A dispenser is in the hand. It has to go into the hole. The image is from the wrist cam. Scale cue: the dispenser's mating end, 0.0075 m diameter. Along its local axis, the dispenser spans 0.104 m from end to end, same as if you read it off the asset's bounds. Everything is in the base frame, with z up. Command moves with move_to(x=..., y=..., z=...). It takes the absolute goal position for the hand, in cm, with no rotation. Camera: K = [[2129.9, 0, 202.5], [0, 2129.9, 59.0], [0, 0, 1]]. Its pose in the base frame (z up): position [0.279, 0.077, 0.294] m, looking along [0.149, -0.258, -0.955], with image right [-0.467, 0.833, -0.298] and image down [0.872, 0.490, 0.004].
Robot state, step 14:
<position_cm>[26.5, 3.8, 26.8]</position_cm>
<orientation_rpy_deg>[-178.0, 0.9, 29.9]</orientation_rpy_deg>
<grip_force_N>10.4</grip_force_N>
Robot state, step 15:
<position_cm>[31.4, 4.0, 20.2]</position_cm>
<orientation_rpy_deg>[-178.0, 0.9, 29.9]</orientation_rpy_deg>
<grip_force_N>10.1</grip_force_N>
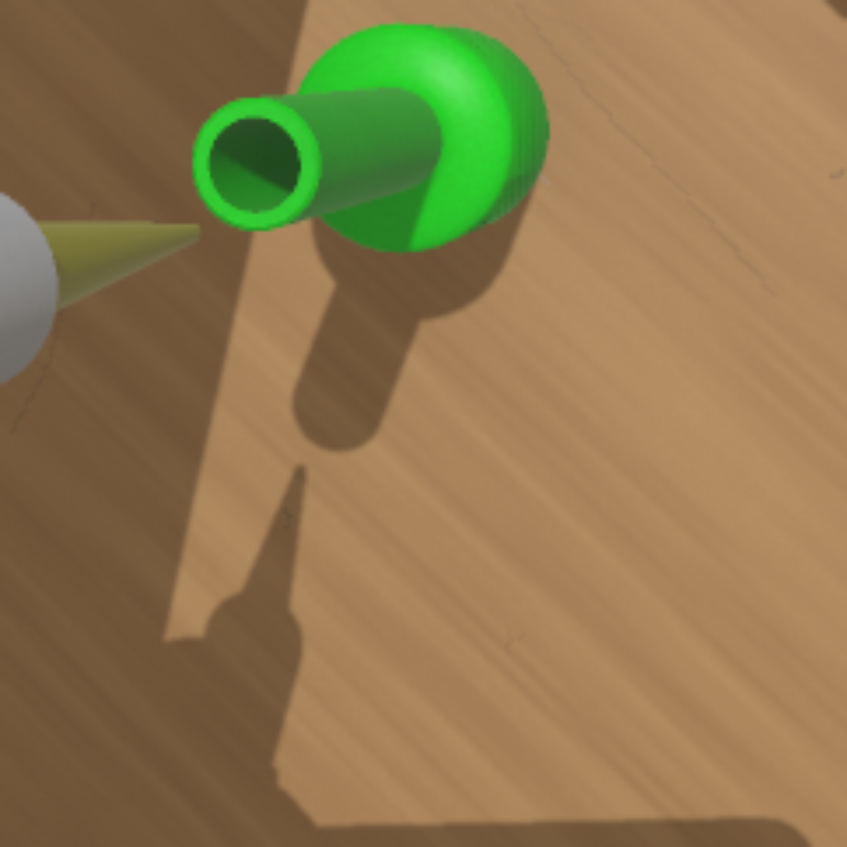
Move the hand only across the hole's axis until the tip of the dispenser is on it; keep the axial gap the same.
move_to(x=30.8, y=4.0, z=20.2)

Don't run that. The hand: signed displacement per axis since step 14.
[4.9, 0.2, -6.6]

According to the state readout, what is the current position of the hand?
[31.4, 4.0, 20.2]
